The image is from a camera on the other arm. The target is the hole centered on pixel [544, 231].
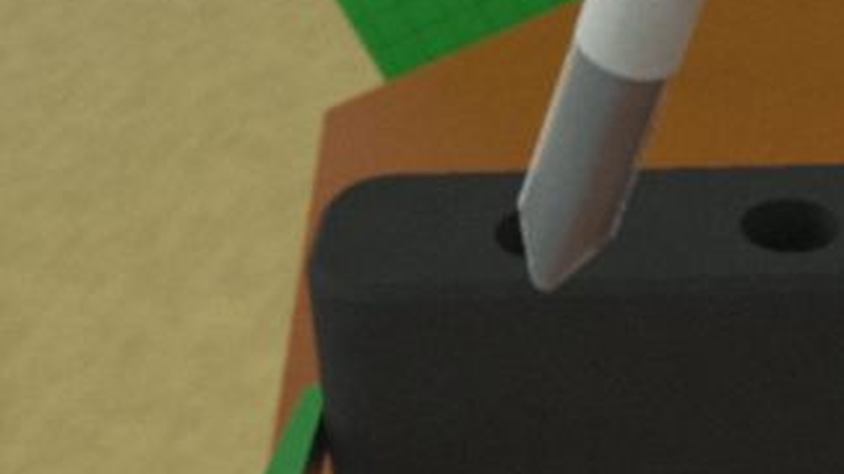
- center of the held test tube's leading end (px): (544, 281)
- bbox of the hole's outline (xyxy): [494, 204, 595, 259]
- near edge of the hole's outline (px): (546, 258)
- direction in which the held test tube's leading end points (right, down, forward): [-0.30, 0.80, 0.51]
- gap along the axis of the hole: 2.7 mm
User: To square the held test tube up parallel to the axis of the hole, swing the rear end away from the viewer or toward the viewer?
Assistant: away
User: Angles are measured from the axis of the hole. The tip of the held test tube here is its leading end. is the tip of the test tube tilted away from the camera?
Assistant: yes
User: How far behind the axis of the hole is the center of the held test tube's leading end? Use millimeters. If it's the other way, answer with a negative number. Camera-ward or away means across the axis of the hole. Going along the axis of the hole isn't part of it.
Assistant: -12.2
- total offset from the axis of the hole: 12.2 mm
